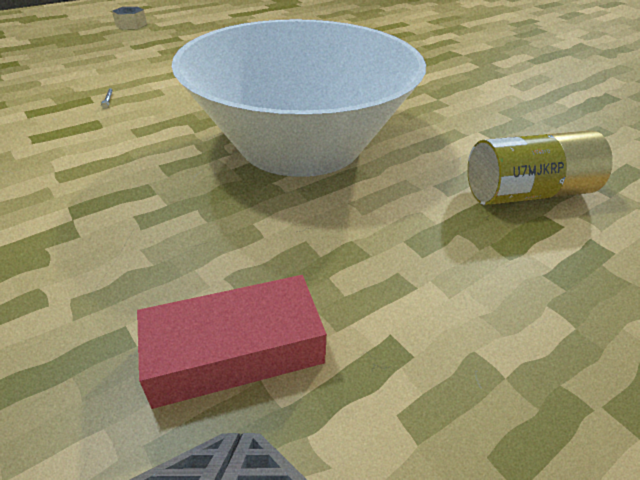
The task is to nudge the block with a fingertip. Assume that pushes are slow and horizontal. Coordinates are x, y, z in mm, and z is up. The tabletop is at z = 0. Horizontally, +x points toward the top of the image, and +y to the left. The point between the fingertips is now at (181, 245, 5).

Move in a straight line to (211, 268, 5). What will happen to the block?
It slides, and turns clockwise by about 25° (seen from above).

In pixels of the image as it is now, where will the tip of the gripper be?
(183, 363)

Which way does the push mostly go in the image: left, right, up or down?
up

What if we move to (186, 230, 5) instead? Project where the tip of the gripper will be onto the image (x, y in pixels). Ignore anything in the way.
(291, 435)

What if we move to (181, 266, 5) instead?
(169, 449)
